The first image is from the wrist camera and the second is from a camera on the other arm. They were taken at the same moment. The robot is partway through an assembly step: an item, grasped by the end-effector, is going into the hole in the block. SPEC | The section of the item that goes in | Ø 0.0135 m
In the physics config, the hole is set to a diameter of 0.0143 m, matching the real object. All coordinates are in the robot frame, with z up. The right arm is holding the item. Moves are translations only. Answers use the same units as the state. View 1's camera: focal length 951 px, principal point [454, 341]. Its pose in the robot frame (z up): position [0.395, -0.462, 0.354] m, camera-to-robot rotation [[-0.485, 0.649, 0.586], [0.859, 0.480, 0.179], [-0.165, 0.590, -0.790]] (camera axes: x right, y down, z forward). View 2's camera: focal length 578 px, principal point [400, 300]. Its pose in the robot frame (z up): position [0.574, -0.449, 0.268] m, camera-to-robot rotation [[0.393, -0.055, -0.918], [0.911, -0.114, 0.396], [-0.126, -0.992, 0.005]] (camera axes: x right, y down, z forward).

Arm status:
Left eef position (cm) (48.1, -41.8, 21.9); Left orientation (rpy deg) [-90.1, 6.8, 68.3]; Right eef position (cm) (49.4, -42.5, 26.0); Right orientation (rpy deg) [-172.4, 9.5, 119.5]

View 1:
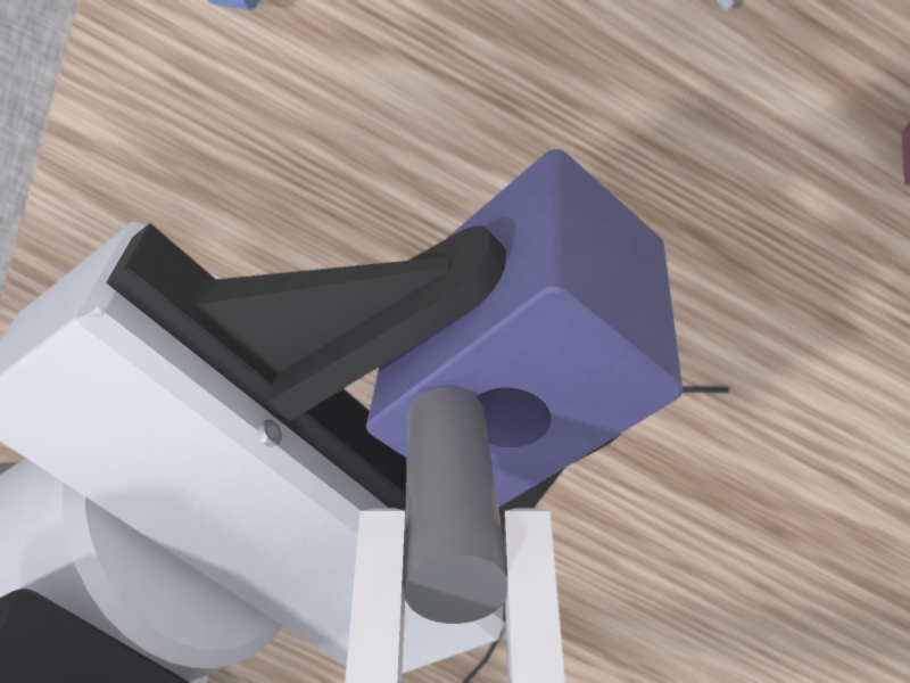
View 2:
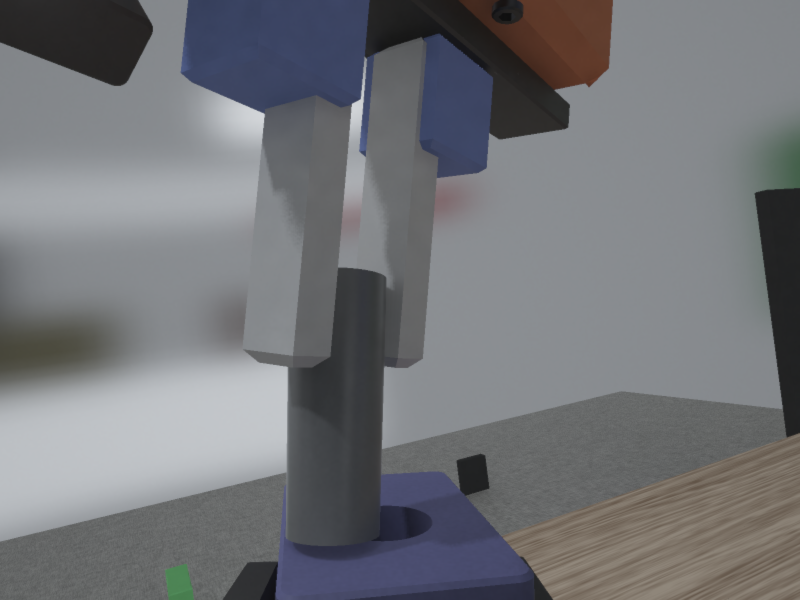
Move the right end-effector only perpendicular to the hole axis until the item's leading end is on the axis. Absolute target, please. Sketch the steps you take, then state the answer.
Now at (49.4, -42.5, 26.0)
Move by (-0.4, 0.9, -0.1)
x: 49.4 - 0.4 = 49.0
y: -42.5 + 0.9 = -41.6
z: 26.0 - 0.1 = 25.9
Answer: (49.0, -41.6, 25.9)

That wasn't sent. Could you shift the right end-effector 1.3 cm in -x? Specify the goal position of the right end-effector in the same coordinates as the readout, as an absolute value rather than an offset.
(48.1, -42.5, 26.0)
